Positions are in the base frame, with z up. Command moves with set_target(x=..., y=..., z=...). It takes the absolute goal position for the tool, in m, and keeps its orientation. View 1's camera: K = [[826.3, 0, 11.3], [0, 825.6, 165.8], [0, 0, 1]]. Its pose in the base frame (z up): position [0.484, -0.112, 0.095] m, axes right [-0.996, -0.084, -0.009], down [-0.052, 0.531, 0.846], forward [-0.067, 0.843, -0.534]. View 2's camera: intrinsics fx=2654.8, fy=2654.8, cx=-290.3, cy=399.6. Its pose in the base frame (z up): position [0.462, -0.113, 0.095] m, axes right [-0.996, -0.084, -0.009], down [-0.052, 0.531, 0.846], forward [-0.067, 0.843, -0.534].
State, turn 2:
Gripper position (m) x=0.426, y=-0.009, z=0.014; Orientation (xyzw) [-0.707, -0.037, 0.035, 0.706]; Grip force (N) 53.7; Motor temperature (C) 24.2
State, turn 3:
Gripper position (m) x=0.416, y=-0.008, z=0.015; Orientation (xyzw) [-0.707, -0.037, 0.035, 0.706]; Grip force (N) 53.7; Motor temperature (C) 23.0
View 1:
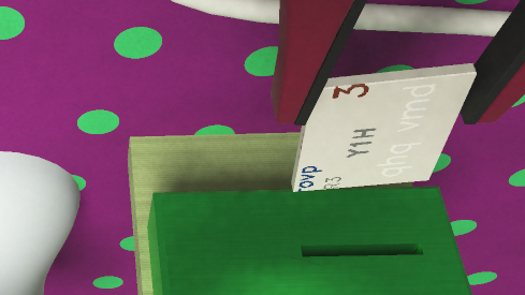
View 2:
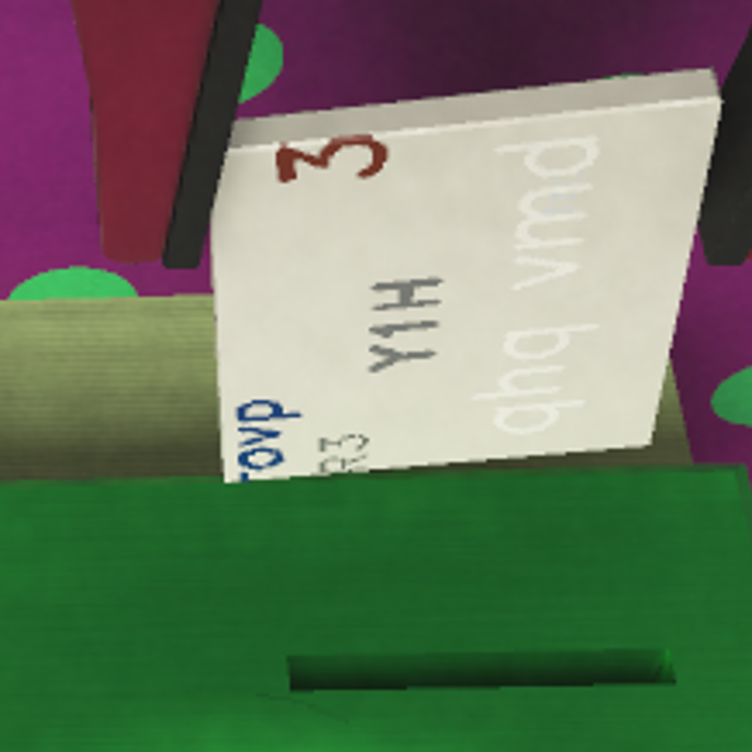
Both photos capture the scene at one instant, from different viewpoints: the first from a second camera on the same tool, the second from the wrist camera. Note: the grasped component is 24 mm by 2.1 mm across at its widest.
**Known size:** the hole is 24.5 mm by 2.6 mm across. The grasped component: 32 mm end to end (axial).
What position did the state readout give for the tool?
x=0.416, y=-0.008, z=0.015
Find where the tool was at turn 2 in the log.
x=0.426, y=-0.009, z=0.014
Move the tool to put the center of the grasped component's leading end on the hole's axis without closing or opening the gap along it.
set_target(x=0.410, y=-0.009, z=0.018)
